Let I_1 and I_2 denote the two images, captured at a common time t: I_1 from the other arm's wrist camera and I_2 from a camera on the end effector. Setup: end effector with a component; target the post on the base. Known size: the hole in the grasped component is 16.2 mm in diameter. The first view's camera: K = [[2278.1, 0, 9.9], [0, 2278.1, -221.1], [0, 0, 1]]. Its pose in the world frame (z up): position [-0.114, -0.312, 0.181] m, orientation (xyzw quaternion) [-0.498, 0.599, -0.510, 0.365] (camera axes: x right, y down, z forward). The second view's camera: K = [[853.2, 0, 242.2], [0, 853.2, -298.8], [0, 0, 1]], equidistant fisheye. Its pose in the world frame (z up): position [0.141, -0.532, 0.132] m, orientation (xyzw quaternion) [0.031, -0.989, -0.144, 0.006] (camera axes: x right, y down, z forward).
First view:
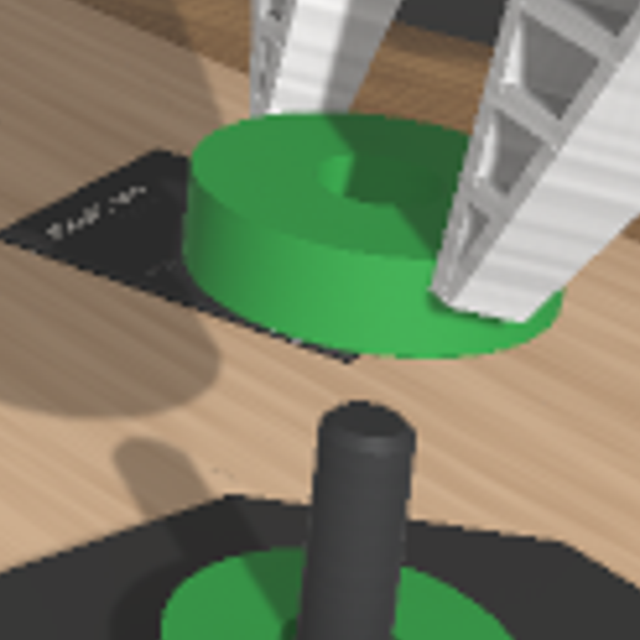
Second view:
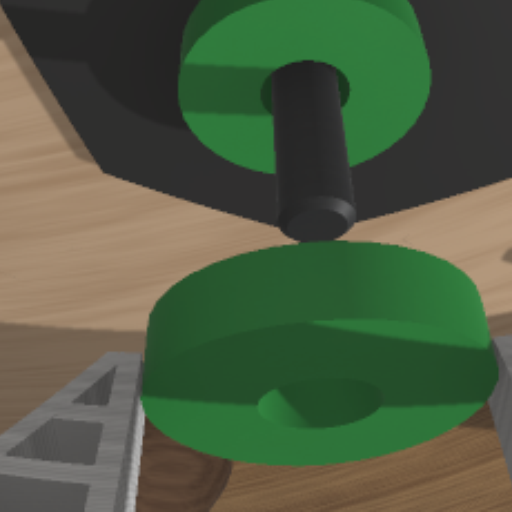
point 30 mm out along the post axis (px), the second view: [332, 394]
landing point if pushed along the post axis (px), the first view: [354, 414]
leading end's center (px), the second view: [315, 332]
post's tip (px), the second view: [317, 227]
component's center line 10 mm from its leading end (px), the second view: [320, 392]
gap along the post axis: 18.8 mm
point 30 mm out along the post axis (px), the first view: [395, 190]
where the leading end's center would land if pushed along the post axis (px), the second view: [308, 232]
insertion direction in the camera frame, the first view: [-0.07, 0.97, 0.21]
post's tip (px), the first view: [369, 419]
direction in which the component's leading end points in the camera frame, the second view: [0.00, -0.28, 0.96]
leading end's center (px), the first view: [370, 272]
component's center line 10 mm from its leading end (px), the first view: [378, 195]

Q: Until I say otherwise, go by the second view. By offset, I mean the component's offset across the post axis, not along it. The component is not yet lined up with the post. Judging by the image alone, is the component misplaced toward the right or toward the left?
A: Toward the left
